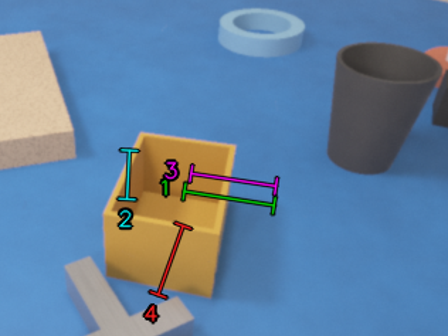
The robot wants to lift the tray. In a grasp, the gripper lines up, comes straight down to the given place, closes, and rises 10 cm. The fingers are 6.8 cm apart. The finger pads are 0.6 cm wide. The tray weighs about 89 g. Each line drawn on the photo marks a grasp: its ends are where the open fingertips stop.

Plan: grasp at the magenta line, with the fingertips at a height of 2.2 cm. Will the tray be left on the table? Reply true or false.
true
